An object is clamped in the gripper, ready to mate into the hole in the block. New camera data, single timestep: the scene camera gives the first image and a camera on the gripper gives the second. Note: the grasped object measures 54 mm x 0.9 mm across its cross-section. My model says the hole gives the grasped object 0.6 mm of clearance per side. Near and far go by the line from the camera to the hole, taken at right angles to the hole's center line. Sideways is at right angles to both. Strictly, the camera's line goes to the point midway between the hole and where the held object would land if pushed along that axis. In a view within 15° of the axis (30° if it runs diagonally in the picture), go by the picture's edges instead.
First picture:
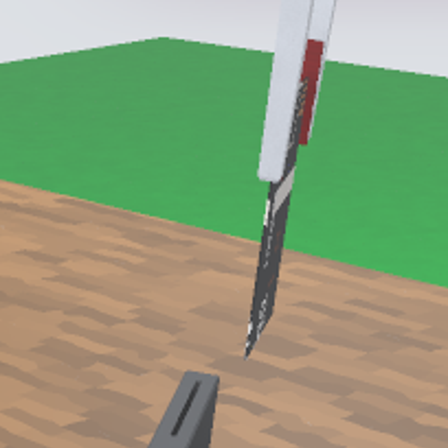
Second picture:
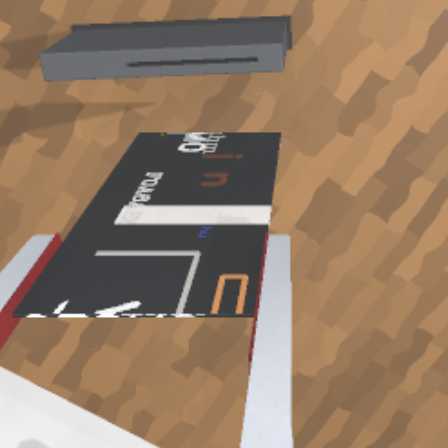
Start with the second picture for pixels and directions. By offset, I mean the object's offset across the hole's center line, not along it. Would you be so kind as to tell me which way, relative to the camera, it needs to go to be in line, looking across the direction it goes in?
Toward the camera
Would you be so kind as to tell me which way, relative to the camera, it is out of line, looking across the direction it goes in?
Away from the camera
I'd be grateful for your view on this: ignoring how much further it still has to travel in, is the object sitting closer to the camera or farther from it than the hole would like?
farther
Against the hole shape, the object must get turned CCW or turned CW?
CCW
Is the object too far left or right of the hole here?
right
